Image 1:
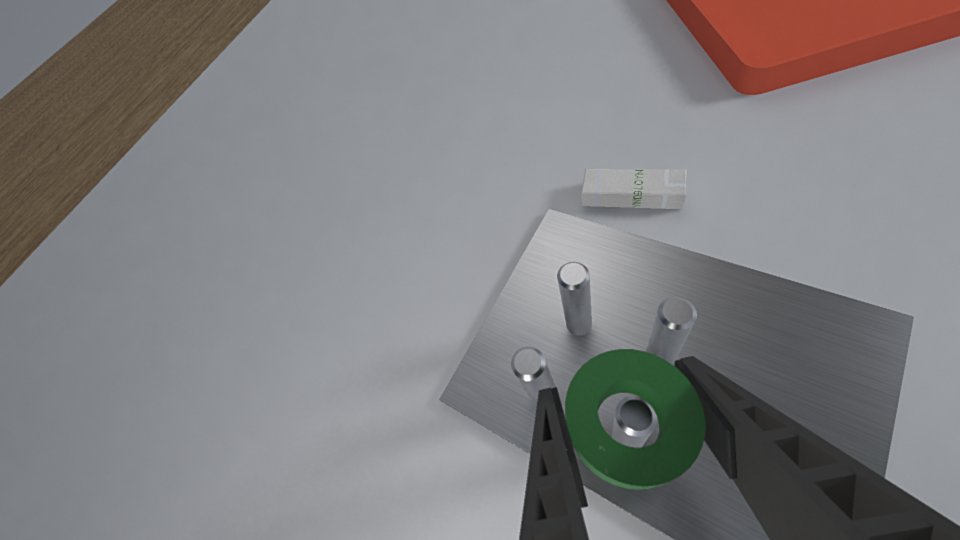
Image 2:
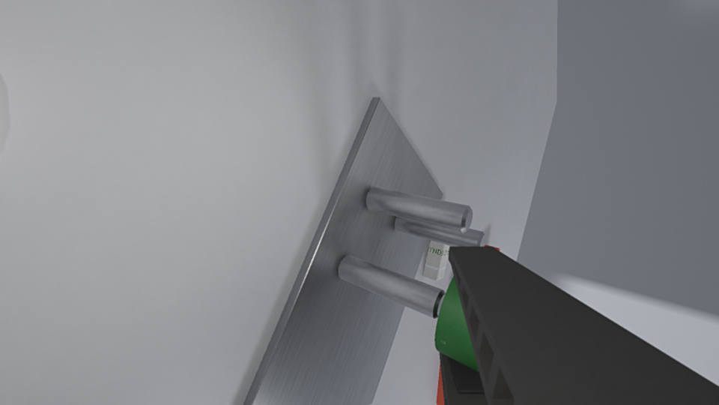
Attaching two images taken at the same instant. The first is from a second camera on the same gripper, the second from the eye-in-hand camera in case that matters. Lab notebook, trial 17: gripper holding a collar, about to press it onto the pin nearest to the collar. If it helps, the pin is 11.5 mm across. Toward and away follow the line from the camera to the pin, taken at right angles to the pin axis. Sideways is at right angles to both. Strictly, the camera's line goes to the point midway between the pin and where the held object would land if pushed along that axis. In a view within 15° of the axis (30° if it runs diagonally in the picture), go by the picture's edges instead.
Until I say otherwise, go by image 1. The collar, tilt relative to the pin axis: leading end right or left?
left

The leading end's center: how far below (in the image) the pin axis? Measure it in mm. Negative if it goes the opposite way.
3

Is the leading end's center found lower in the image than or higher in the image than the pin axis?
lower

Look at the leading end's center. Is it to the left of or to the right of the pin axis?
left

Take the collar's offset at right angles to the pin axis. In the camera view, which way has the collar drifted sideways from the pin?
To the left
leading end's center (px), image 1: [627, 422]
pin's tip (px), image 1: [636, 414]
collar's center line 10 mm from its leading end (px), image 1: [630, 415]
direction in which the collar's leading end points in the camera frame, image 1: [0.22, 0.50, 0.84]
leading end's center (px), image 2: [453, 305]
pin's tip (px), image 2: [442, 305]
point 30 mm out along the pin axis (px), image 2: [529, 340]
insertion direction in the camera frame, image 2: [-0.80, -0.19, 0.57]
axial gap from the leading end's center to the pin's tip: 5 mm
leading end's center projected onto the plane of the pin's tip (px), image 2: [440, 300]
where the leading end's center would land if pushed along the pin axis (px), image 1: [626, 425]

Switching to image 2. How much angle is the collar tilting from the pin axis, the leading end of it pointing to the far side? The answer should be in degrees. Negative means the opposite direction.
-2

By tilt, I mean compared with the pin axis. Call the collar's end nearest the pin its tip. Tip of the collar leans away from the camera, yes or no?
No

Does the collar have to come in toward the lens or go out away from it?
out

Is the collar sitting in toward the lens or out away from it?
in
